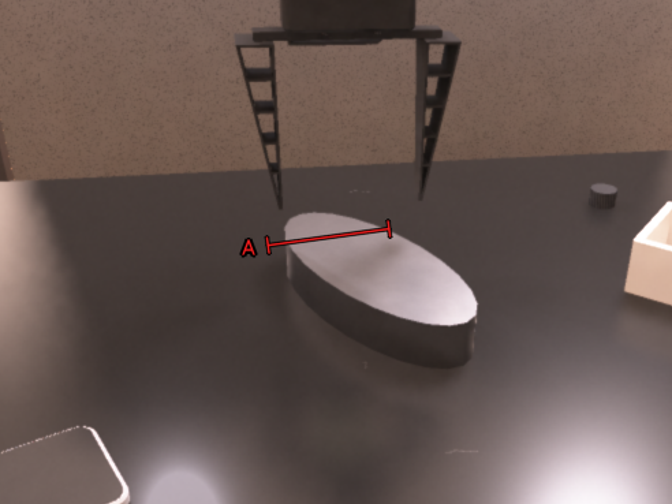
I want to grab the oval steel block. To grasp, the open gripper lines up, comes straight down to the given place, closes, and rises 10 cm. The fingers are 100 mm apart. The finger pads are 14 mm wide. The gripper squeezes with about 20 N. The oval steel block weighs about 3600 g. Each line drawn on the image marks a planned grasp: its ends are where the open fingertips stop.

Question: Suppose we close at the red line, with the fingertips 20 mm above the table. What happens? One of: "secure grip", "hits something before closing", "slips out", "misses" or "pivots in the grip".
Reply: slips out
